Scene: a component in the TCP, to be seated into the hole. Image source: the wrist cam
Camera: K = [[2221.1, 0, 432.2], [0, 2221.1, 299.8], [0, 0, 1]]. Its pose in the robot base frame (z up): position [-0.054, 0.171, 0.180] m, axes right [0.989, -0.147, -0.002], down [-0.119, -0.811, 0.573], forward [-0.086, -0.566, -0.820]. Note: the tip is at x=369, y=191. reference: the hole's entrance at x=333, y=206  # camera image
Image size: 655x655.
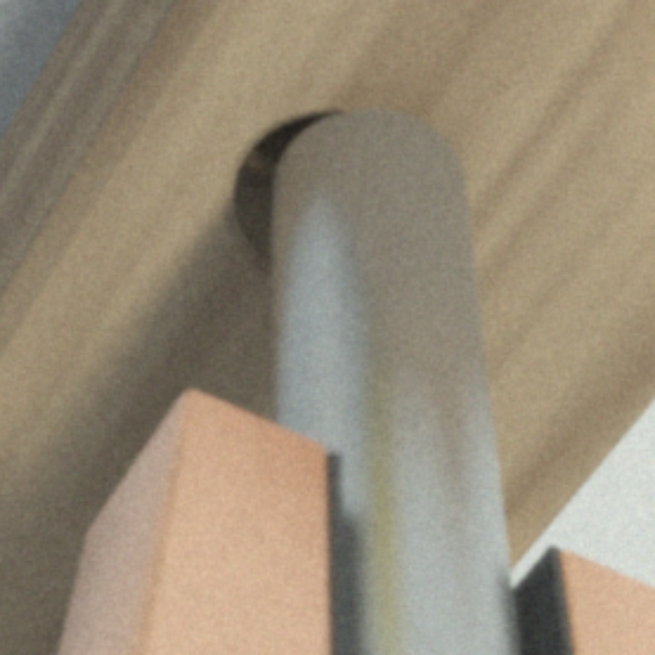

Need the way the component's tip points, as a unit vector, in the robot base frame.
[-0.05, 0.04, -1.00]

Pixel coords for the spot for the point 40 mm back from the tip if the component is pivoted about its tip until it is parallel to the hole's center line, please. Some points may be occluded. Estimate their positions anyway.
x=350, y=593

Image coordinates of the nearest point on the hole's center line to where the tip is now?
x=331, y=223

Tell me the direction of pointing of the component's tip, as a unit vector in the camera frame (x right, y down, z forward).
[-0.05, -0.60, 0.80]

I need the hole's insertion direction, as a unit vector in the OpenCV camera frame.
[0.00, -0.57, 0.82]

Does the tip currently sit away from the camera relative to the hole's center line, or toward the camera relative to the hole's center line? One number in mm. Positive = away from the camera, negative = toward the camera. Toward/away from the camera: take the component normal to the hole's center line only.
-3

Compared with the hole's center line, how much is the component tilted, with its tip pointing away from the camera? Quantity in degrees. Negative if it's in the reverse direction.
-1.5

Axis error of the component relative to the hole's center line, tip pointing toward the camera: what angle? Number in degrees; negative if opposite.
1.5

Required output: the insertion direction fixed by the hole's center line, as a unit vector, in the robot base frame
[0.00, 0.00, -1.00]

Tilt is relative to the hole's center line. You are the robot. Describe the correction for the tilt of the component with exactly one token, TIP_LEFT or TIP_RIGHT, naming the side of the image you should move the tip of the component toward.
TIP_RIGHT

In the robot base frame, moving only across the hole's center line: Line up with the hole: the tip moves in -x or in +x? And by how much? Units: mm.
-x, 3 mm

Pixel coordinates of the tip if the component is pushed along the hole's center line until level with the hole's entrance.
x=370, y=174

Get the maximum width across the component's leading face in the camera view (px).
193 px

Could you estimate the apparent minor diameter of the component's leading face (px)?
160 px

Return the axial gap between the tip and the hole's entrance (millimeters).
2 mm

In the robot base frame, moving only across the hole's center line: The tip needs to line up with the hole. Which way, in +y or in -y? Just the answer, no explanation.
-y

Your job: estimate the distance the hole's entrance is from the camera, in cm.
15.4 cm

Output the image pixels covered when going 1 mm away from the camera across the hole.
12.2

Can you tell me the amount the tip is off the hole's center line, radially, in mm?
4 mm
